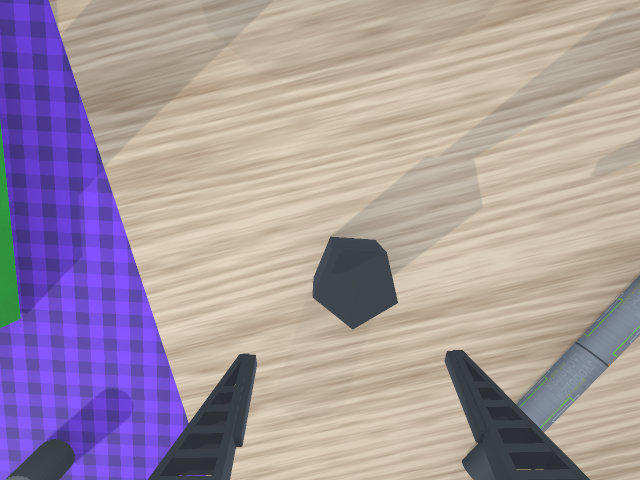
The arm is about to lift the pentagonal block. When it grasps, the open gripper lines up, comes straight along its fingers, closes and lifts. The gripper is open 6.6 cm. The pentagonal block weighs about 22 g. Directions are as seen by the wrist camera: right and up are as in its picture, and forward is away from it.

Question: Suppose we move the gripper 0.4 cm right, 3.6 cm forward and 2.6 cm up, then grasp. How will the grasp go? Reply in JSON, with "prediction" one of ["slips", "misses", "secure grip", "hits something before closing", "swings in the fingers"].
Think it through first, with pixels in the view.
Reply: Open fingertips: (279, 275) and (426, 273)
Their height above the table: 1.4 cm
Way in: clear.
The fingers overlap it by 1.9 cm from their tips.
Width at the pads: 3.4 cm
Once gripped, the pads press on it head-on.
Weight: about 22 g
Center of mass: (353, 276)
The pads can hold that.
Answer: {"prediction": "secure grip"}
